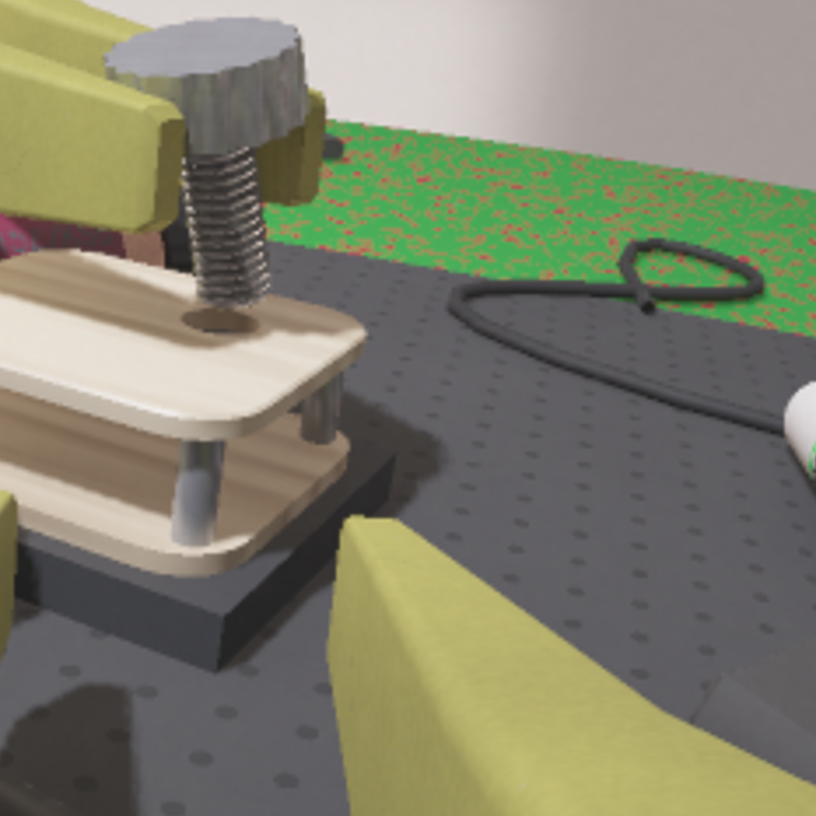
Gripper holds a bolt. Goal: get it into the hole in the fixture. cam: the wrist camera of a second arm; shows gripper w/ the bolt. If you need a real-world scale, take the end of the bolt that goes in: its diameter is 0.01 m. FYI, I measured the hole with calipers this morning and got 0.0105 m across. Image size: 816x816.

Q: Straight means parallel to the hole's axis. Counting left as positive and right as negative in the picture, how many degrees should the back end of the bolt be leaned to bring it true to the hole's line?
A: -11.8°
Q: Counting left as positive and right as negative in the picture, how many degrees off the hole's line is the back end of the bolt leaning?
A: 11.8°
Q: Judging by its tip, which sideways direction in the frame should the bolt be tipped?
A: Left
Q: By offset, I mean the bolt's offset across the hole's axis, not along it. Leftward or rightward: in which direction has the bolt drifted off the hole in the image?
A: Rightward
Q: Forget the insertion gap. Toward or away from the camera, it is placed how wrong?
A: Too far away from the camera
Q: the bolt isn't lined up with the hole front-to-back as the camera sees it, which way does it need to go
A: forward, toward the camera
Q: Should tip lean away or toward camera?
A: toward
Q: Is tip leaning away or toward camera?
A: away
